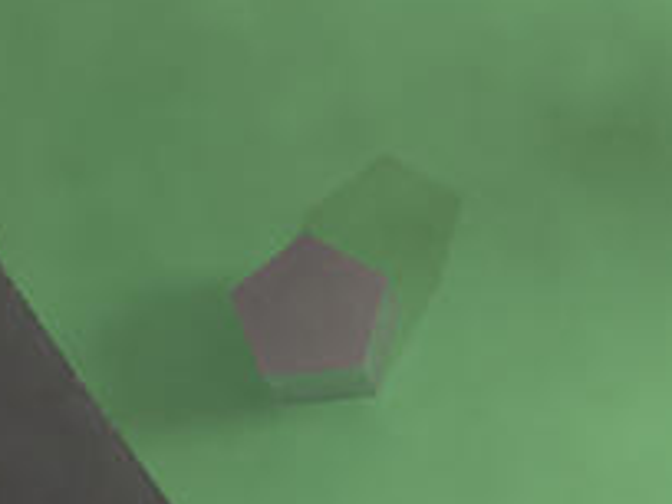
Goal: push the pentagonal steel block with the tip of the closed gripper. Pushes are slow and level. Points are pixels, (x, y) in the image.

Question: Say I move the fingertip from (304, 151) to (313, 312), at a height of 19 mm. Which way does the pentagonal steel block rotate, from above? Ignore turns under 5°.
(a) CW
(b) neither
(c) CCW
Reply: b
